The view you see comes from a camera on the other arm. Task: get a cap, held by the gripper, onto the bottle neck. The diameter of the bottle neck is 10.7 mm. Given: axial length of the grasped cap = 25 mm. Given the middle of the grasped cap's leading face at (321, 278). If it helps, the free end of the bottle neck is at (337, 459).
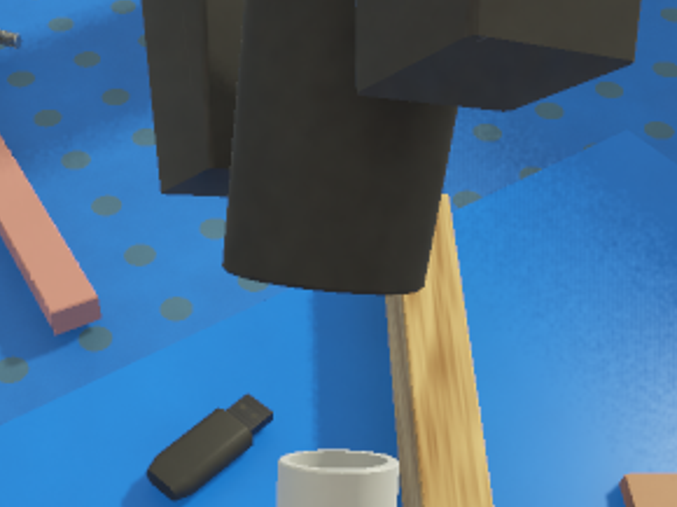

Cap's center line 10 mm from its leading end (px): (340, 139)
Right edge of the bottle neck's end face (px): (399, 460)
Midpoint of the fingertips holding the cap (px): (346, 142)
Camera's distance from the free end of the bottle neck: 7.7 cm
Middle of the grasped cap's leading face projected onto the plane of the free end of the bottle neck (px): (316, 461)

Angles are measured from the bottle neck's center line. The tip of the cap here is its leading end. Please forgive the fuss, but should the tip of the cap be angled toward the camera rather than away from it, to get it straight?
Yes

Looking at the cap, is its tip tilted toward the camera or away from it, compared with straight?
away

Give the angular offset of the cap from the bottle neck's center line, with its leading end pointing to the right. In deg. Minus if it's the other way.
-6

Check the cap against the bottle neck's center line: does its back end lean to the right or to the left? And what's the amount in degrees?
Right, 6°
